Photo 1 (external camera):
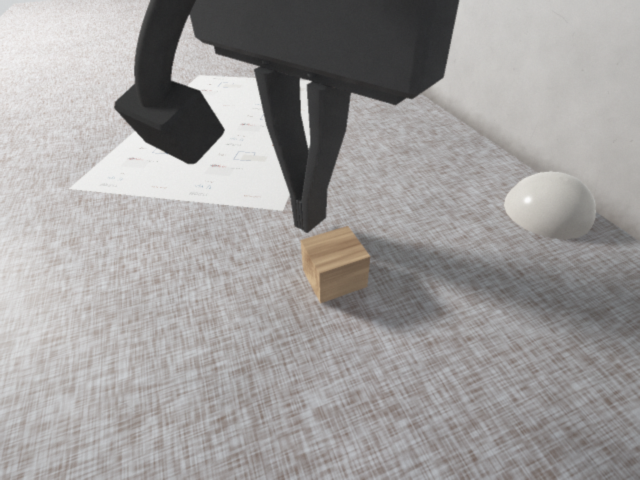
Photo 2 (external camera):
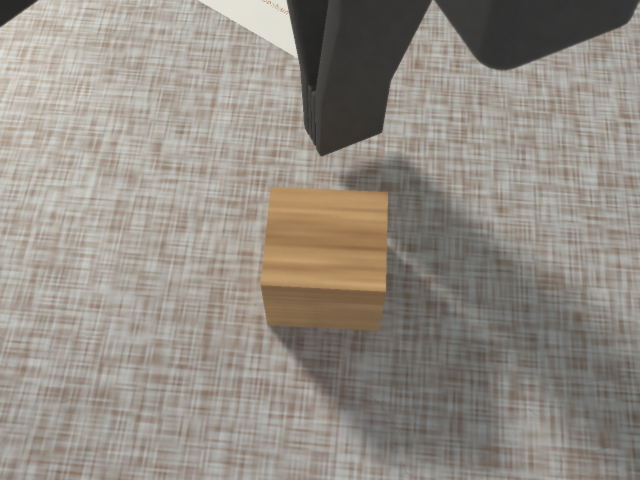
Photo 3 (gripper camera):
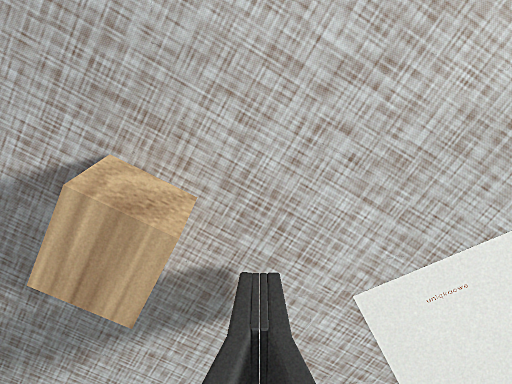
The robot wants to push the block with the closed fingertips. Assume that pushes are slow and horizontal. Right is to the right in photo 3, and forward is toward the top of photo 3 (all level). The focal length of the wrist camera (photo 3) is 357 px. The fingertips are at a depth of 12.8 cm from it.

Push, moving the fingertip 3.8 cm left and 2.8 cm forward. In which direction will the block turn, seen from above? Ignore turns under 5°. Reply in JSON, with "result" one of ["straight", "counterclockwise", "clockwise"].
{"result": "counterclockwise"}
